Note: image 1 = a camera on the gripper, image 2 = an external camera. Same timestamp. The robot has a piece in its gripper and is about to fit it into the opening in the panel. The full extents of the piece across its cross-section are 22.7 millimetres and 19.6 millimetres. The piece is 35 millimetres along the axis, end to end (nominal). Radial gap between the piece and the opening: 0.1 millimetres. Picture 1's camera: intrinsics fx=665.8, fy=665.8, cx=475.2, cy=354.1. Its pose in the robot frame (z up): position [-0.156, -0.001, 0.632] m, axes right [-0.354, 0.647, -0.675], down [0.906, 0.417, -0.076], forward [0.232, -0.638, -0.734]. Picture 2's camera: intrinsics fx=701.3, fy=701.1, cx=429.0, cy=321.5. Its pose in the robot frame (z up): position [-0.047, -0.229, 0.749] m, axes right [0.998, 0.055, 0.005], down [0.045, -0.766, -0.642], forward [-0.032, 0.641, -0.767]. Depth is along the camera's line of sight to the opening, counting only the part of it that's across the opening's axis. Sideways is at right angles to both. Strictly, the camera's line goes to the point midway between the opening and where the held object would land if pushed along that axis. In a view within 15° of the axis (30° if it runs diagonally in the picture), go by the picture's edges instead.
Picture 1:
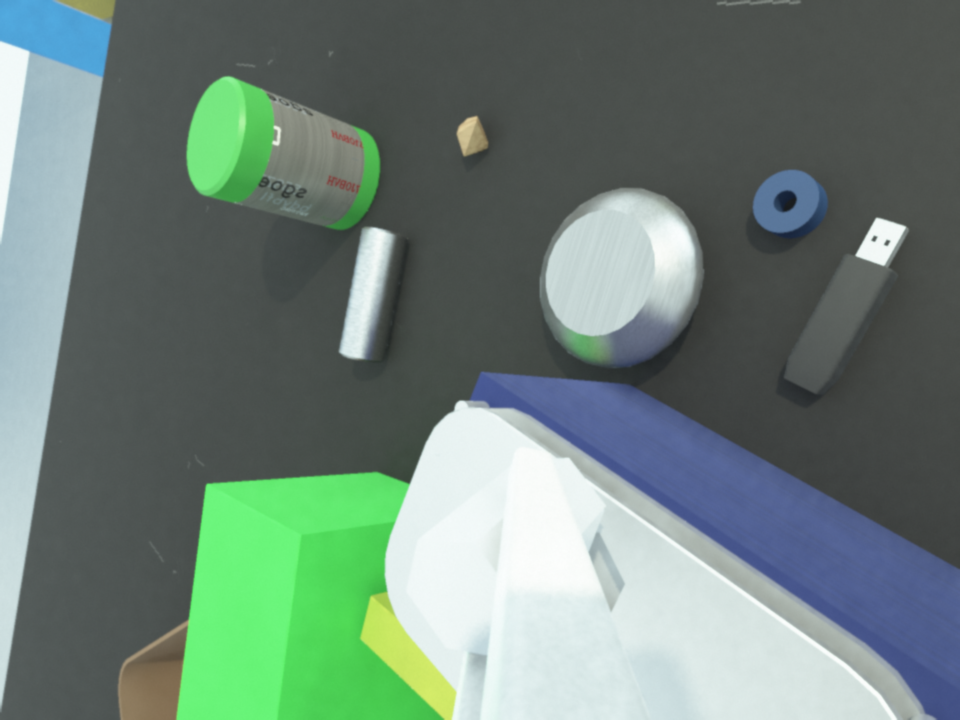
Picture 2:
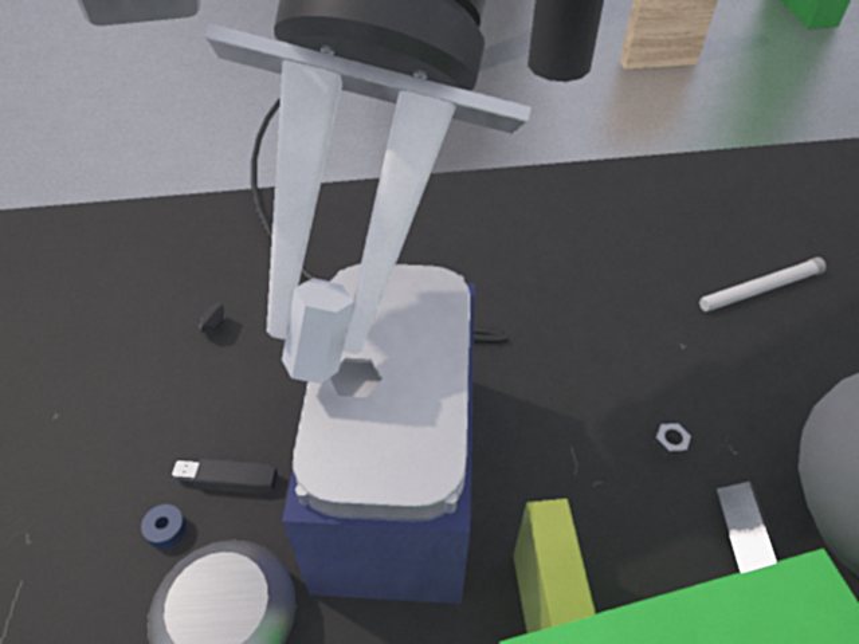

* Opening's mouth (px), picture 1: [578, 576]
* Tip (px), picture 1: [553, 504]
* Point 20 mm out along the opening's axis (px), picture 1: [521, 594]
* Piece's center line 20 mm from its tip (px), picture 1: [504, 552]
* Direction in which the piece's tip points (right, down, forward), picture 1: [0.53, -0.25, 0.81]
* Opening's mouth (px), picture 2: [355, 377]
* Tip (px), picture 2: [310, 365]
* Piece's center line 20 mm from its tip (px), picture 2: [318, 325]
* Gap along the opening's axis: 13.7 mm
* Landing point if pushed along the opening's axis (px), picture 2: [314, 385]
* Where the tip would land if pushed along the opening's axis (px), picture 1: [590, 498]

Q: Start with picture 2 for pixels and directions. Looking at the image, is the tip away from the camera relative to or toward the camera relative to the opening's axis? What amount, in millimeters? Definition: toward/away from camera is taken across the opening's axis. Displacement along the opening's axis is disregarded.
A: 0.3 mm toward

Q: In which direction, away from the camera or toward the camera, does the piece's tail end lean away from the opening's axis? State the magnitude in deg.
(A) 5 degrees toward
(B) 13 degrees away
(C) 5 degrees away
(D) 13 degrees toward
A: B

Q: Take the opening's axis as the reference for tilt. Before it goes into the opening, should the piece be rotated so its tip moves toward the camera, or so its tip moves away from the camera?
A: It should be rotated so its tip moves away from the camera.

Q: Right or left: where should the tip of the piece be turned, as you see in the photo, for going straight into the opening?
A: right

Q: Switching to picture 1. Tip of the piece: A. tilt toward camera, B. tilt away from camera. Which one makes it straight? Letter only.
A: A

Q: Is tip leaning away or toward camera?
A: away

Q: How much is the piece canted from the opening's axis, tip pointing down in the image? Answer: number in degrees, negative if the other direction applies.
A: -21

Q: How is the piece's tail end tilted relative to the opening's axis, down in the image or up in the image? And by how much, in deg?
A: 21 degrees down
